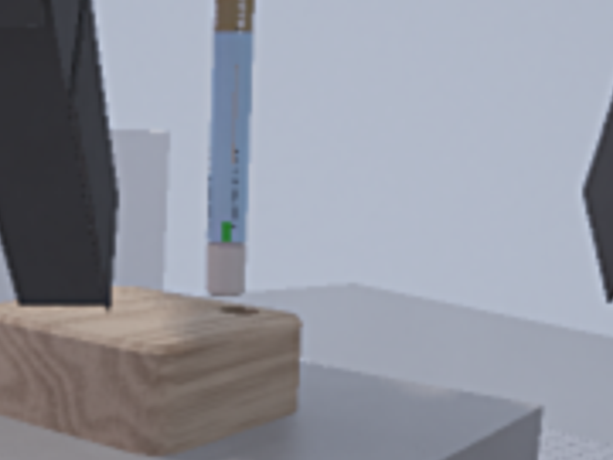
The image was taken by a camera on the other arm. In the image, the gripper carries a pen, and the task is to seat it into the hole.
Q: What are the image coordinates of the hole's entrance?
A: (238, 310)
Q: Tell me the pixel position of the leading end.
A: (225, 294)
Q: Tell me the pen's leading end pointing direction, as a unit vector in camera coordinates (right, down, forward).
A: [-0.03, 0.99, 0.11]
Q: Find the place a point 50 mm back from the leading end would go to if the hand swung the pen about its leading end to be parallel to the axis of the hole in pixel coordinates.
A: (234, 95)
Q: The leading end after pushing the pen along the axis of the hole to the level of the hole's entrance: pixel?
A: (224, 308)
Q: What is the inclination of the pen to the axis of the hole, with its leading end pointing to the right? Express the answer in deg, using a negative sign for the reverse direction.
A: 1
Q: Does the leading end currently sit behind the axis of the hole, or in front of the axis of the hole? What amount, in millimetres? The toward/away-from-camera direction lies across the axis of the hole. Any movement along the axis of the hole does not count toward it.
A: Hard to tell from this view: probably between 2.0 mm in front and 19.0 mm behind. A closer look or another angle would help.
